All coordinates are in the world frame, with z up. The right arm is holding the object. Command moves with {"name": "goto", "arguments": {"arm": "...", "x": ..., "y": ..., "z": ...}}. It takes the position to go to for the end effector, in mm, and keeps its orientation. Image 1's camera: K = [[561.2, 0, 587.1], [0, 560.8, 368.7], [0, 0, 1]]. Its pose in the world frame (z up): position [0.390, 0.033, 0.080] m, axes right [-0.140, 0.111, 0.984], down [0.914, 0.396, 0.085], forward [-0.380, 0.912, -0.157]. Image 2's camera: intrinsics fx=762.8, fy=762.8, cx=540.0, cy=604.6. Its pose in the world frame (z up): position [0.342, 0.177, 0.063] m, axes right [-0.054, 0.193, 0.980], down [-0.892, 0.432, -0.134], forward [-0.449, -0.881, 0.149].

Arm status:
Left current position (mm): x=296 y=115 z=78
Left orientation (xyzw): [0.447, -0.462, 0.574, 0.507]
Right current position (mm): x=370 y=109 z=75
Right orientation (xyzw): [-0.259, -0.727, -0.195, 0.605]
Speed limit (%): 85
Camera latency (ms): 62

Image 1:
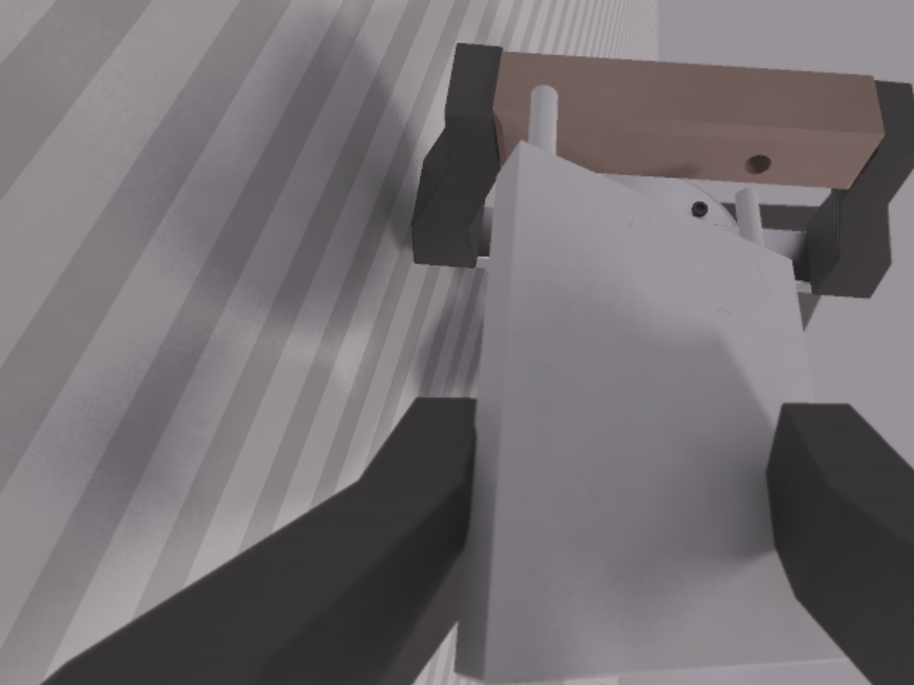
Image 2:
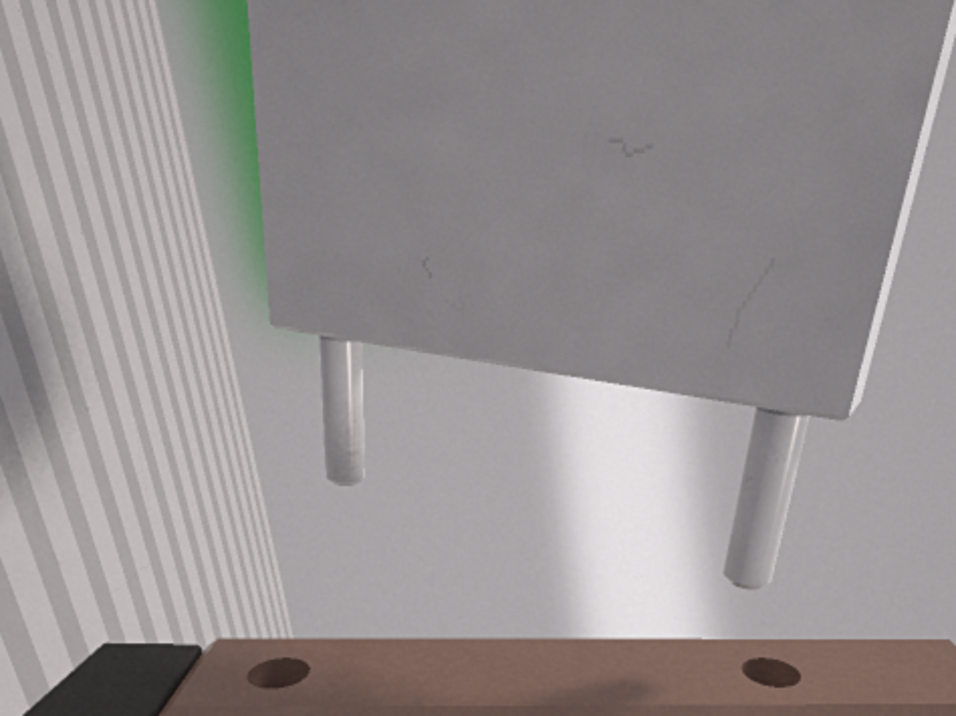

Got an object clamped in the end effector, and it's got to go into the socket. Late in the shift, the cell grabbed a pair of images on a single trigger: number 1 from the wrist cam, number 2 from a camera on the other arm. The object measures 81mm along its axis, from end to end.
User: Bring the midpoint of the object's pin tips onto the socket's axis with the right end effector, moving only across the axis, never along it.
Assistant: {"name": "goto", "arguments": {"arm": "right", "x": 370, "y": 121, "z": 74}}

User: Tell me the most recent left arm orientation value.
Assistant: [0.447, -0.462, 0.574, 0.507]

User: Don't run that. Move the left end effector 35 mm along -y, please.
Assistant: {"name": "goto", "arguments": {"arm": "left", "x": 296, "y": 80, "z": 78}}
